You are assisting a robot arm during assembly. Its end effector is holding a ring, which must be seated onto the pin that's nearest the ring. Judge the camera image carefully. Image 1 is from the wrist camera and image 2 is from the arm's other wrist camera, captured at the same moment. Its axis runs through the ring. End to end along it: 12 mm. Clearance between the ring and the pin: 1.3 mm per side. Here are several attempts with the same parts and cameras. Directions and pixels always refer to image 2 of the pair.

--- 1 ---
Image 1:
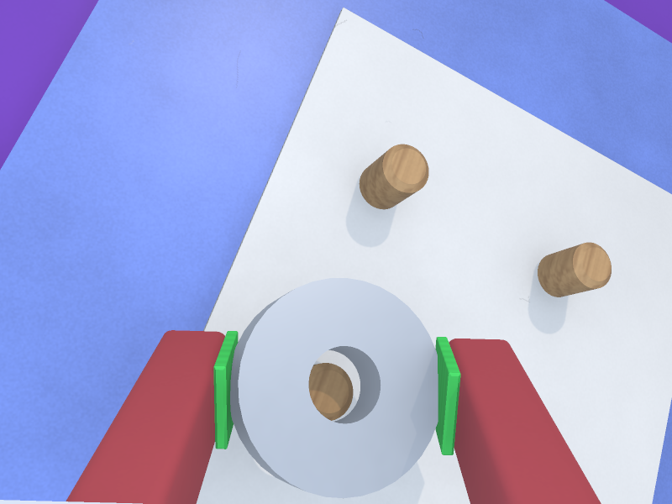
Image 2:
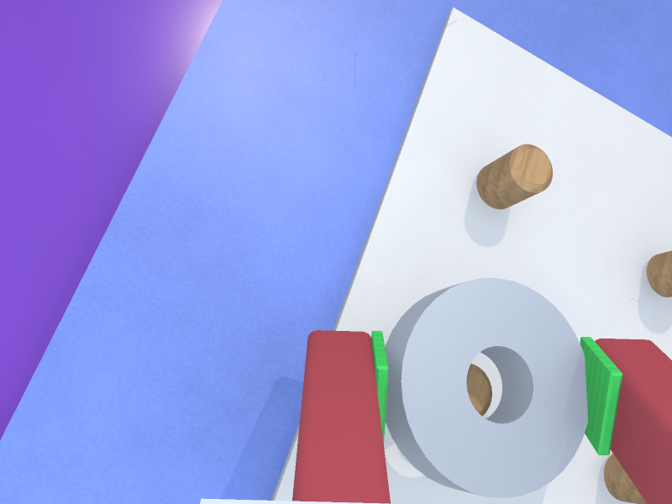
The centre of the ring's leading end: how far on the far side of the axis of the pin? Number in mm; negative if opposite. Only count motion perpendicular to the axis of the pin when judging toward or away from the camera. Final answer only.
-1.0

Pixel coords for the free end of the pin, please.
[471, 391]

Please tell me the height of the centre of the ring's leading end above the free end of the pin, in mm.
1.9

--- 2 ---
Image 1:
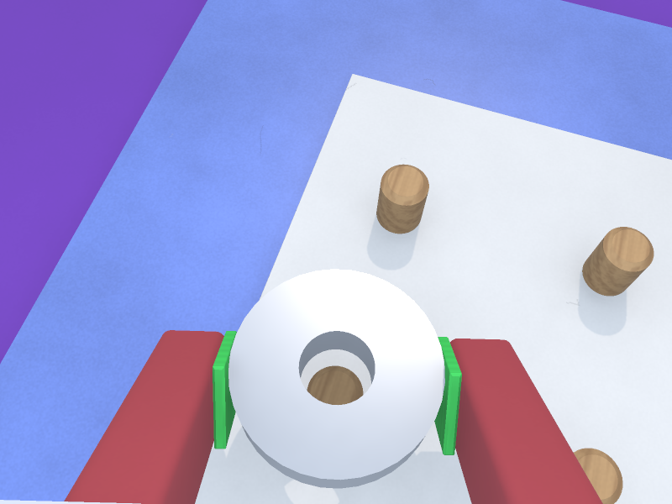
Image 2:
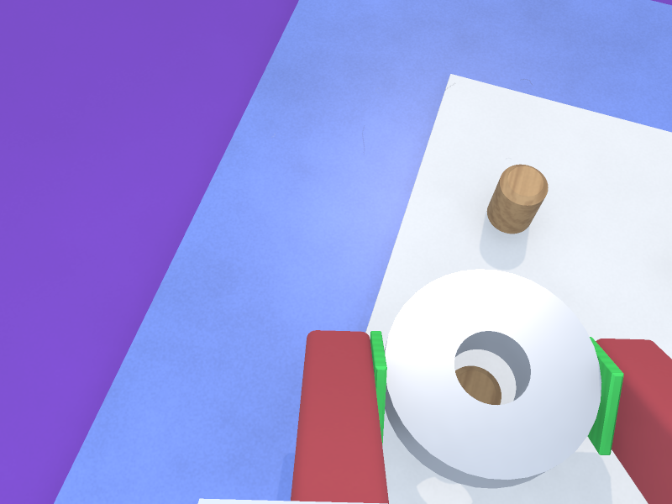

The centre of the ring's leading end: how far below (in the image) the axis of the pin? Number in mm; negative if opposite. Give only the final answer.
0.0

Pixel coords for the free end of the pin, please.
[474, 390]

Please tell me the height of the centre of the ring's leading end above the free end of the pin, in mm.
6.0

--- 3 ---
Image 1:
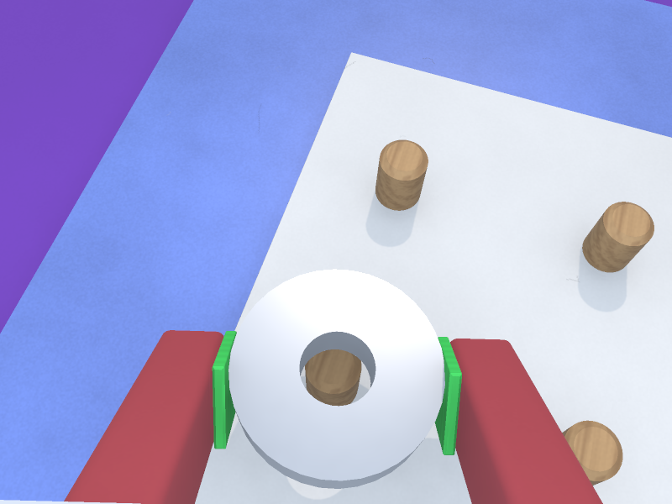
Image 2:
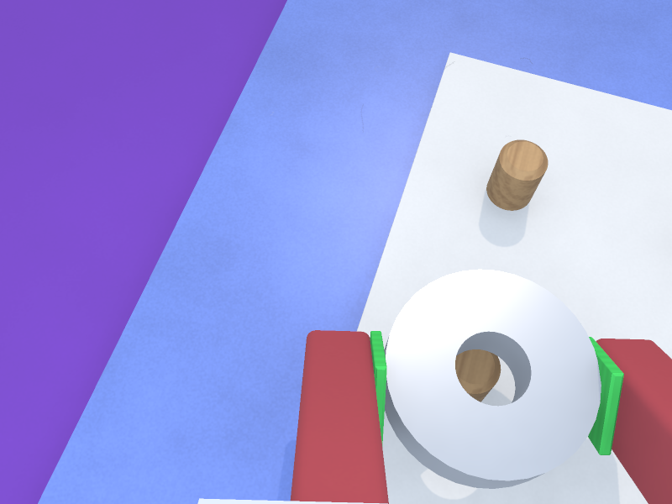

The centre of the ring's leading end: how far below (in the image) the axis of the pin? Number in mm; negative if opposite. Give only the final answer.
+5.1

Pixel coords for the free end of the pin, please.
[474, 363]

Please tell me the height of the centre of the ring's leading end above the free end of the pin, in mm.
2.3
